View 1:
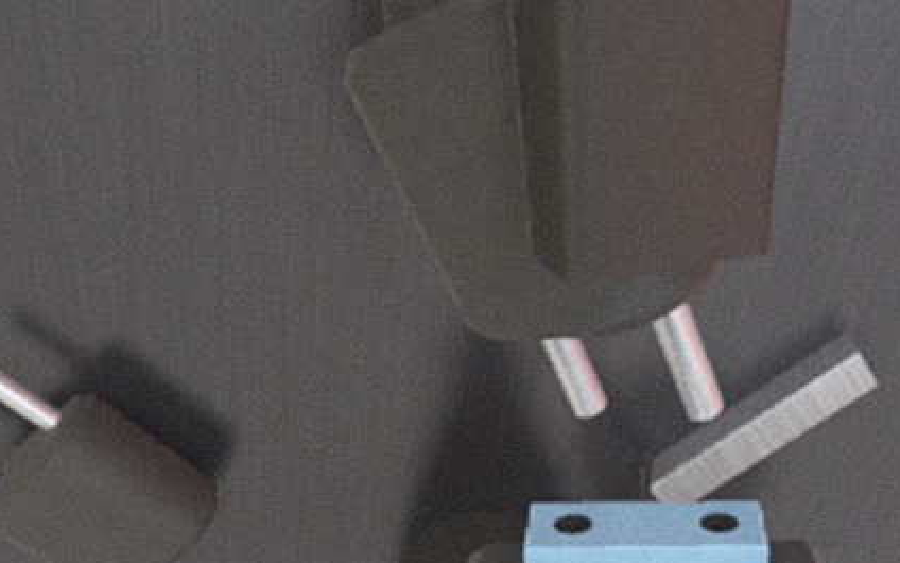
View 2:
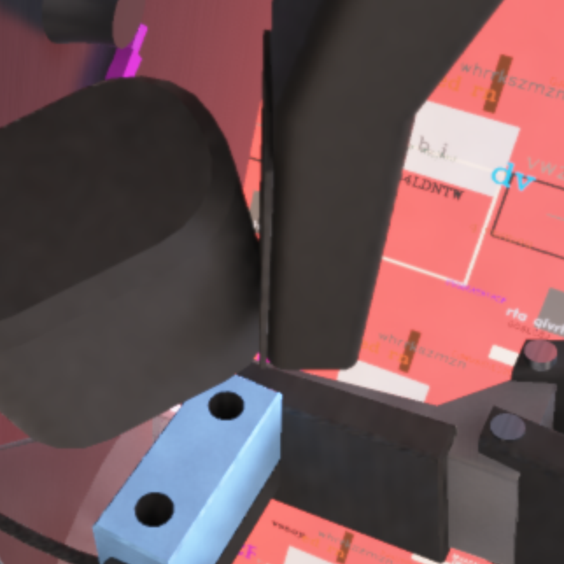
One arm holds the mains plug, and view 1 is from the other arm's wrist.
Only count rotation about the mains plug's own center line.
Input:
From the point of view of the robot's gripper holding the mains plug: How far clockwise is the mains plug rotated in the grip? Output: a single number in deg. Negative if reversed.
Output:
-26
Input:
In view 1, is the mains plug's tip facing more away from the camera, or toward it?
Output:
away
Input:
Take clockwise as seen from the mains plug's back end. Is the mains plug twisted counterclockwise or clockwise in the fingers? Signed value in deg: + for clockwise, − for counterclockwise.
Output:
-26
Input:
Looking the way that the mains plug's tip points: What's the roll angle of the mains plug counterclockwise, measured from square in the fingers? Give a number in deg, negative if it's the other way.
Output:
26
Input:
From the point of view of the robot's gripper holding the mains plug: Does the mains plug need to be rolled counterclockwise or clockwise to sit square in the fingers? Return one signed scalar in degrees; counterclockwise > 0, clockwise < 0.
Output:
-26
